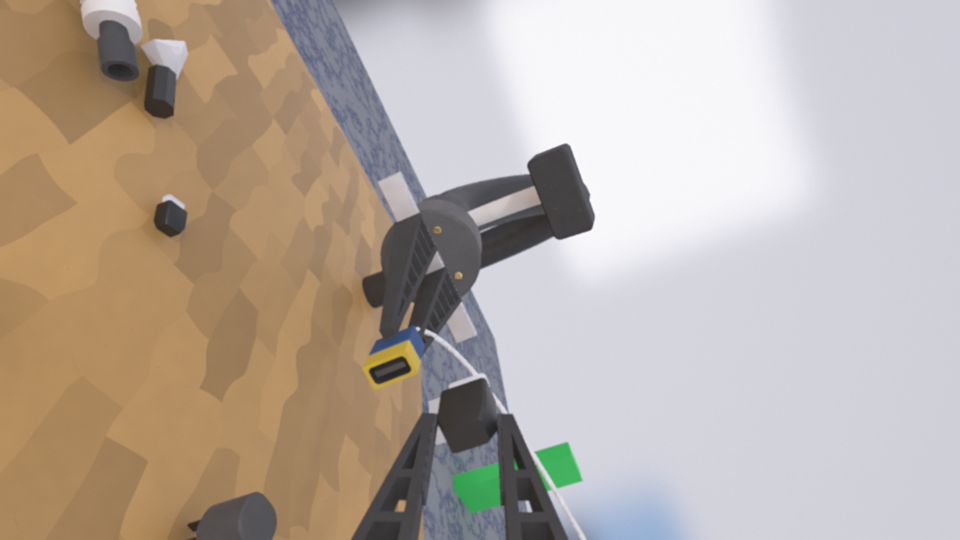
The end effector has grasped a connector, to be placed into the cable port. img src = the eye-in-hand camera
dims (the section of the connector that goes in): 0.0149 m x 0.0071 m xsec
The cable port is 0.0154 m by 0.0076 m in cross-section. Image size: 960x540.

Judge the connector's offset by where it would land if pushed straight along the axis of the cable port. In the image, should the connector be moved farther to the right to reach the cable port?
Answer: No
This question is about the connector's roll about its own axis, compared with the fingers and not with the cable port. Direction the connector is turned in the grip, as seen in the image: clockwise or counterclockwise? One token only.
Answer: counterclockwise
